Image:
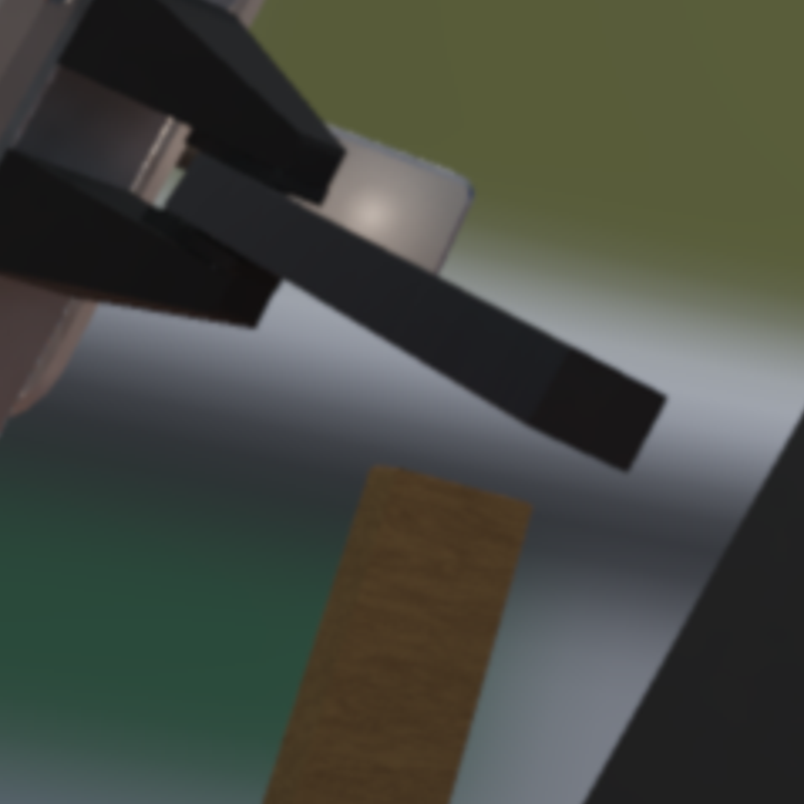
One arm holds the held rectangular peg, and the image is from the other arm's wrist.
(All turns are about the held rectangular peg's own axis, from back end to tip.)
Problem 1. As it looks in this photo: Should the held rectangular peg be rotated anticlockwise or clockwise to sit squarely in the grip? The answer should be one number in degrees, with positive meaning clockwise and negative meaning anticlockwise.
-6

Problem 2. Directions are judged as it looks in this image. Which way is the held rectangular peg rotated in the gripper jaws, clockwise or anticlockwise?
clockwise

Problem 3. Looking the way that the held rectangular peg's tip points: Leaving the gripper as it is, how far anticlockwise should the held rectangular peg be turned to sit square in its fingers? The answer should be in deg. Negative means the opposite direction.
-6
